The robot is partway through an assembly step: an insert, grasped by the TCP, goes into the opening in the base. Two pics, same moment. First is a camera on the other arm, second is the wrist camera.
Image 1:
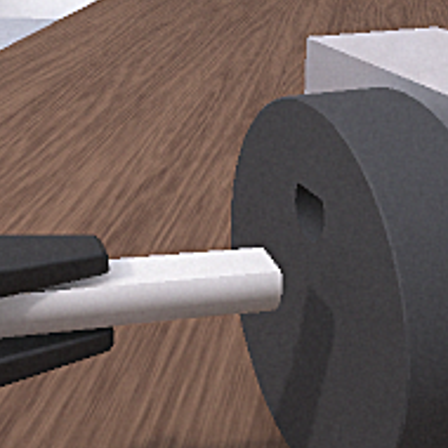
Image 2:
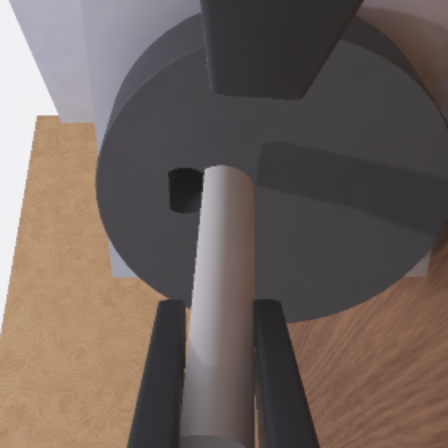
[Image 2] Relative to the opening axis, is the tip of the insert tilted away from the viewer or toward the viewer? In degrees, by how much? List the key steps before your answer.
If it were straight, the insert would be seen about 36° from end-on
It's seen about 40° from end-on
Its rear end leans 40 - 36 = 4° away from the viewer, so its tip points toward the viewer
So: 4° toward
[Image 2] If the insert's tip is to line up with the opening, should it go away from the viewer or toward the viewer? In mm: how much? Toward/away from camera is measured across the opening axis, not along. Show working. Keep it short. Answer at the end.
Image 2: tip at (222, 190), opening at (185, 191)
Image 1: tip at (270, 276), opening at (309, 209)
Let g be the gap along the axis, d the offset away from image 2's camera, and s the offset to the right in image 2
s ≈ 8.0 mm
In image 2 it looks -0.7 mm out along the axis: 0.59 g + 0.81 d - 0.04 s = -0.7
In image 1 it looks 8.9 mm out along the axis: 0.91 g + 0.37 d + 0.19 s = 8.9
Solving: g = 11.8 mm, d = -9.1 mm
So: 9.1 mm away
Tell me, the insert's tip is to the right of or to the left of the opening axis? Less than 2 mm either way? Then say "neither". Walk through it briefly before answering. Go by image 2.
Tip at (222, 190), opening at (185, 191)
Gap along the axis ≈ 11.9 mm
Pushed straight in, it lands at (222, 157)
Its miss has a component of 35.8 px to the right
Scale that way ≈ 4.5 px/mm
Offset = 35.8 / 4.5 = 8.0 mm
So: Right
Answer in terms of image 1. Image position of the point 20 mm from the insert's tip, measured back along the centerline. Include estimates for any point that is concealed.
(164, 285)
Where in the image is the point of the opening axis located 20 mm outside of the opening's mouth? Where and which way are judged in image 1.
(212, 223)
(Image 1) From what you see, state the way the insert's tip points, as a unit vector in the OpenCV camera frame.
[0.96, -0.08, 0.27]
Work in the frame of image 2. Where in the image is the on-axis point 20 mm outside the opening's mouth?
(181, 251)
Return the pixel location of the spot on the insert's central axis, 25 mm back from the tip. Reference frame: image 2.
(217, 286)
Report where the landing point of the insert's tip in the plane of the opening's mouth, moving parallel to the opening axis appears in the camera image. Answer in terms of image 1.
(327, 266)
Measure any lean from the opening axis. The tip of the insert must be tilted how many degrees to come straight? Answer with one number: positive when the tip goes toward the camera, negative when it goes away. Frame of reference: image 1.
-3°
